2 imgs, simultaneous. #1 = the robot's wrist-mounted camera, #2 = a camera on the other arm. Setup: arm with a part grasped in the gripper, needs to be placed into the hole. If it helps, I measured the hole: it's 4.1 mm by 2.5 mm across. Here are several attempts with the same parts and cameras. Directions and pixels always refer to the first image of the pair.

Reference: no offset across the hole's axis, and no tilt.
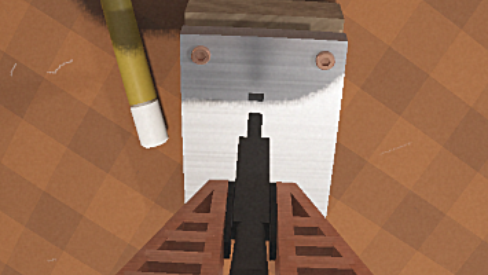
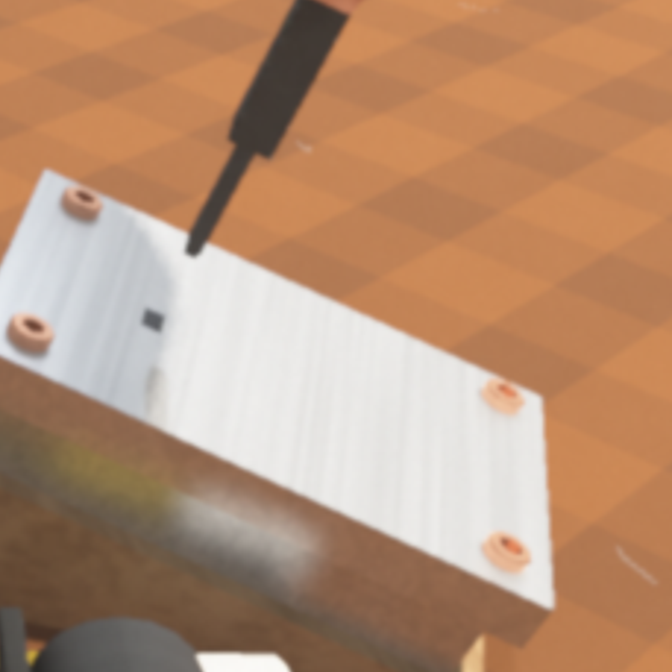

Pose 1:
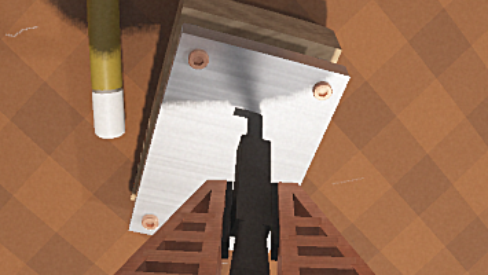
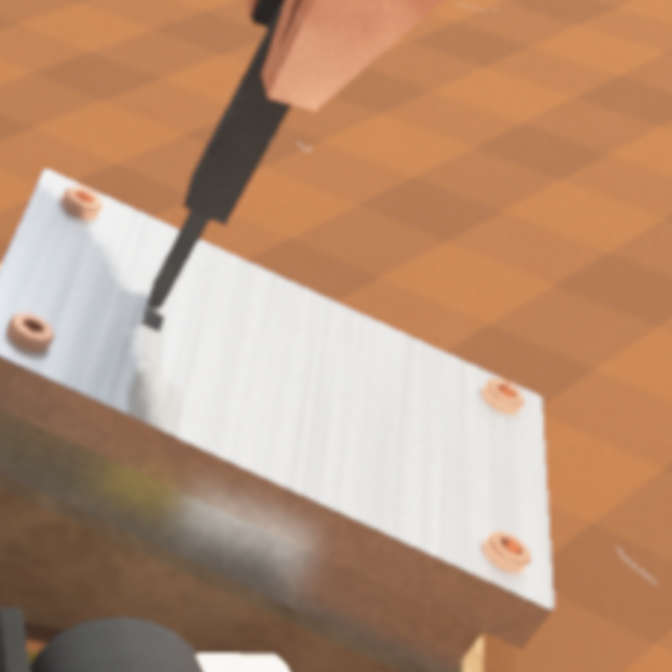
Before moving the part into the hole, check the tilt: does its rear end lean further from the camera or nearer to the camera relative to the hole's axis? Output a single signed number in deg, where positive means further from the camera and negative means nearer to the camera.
-3

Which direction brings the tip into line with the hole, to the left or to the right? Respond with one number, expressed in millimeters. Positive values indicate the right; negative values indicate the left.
-3.4

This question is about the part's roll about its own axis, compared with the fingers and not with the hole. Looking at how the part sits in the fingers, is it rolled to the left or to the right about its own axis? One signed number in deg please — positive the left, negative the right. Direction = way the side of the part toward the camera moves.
-14

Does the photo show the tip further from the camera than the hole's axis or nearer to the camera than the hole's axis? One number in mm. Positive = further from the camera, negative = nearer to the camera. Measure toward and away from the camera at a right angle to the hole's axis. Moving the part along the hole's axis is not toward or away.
0.8

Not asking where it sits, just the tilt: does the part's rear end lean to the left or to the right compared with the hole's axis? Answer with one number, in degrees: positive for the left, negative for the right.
5
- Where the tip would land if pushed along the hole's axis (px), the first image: [255, 114]

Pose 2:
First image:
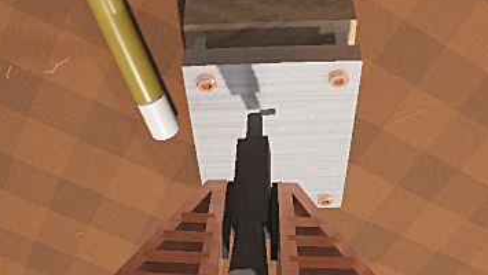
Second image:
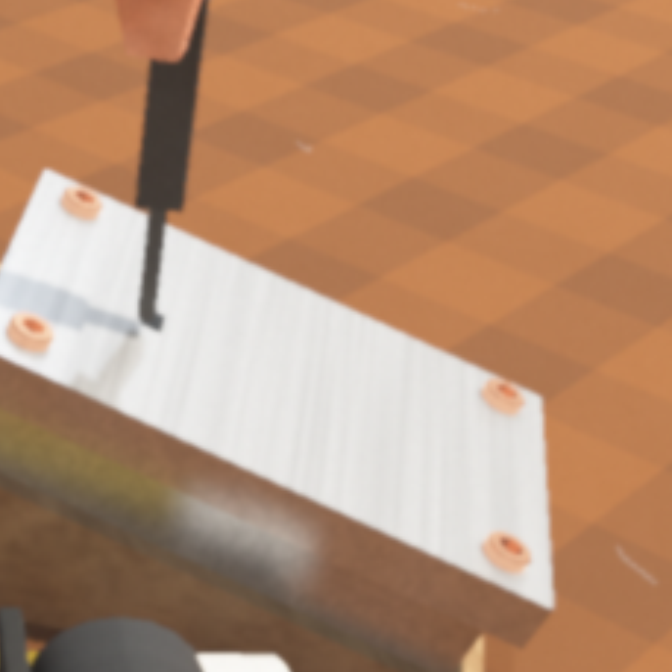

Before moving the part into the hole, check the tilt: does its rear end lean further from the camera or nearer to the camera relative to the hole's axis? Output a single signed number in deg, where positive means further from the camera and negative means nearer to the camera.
-19

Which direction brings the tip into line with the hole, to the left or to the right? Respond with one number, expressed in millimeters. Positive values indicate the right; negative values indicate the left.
3.2

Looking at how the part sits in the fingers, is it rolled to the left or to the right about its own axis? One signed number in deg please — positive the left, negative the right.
10

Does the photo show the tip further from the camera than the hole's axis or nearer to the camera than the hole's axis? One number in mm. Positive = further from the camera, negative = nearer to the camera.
-1.2

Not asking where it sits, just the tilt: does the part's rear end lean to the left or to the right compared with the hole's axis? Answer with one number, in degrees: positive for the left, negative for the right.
2
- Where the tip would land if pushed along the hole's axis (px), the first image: [255, 109]

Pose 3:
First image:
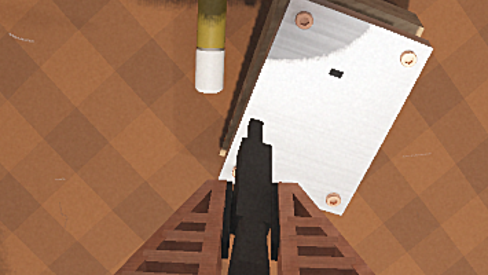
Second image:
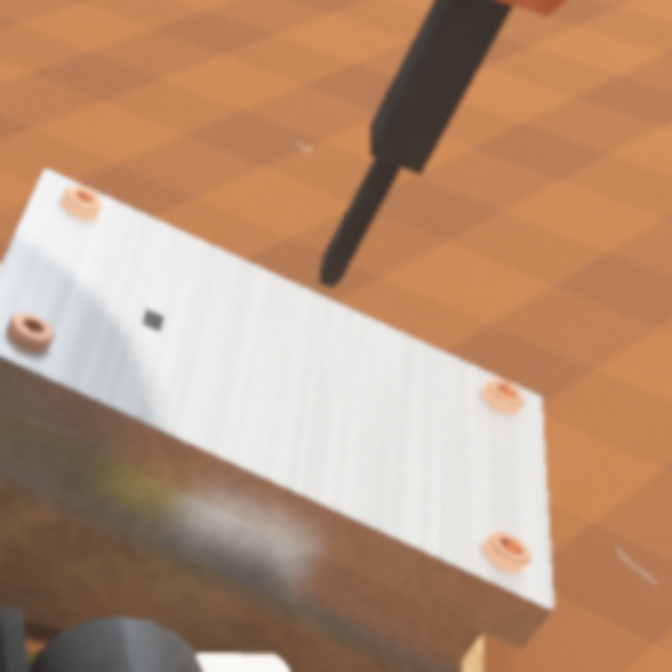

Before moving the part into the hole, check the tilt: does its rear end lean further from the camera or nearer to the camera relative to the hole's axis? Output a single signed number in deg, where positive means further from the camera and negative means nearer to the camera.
-3

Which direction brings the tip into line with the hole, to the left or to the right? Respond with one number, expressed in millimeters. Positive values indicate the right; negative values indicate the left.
22.8

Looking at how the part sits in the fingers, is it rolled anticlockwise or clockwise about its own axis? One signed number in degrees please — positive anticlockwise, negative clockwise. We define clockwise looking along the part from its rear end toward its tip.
-15

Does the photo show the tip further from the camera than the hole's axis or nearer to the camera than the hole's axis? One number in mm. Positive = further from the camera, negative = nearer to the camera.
0.6
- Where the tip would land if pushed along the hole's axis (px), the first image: [257, 81]

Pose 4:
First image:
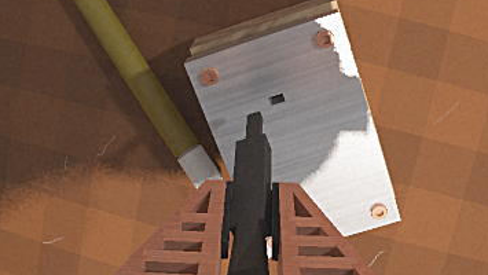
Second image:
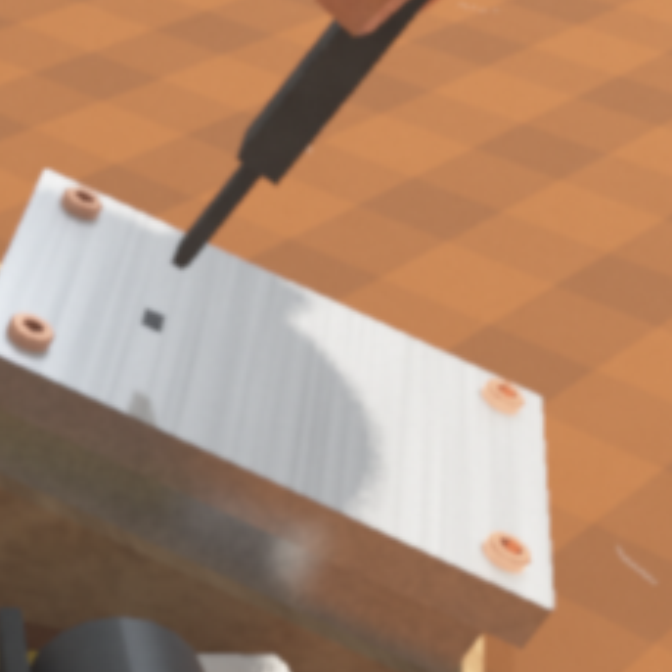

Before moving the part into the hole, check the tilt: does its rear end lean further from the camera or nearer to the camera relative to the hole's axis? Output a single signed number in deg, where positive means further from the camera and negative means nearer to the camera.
9

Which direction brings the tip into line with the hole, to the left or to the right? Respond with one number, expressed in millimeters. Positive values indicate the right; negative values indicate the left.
5.3

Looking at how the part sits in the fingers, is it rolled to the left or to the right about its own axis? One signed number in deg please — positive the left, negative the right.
21

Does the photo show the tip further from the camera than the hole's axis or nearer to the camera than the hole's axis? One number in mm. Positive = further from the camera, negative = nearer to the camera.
1.1

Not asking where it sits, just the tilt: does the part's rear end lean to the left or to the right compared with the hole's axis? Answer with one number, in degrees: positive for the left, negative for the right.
-2
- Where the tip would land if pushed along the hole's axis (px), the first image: [257, 101]
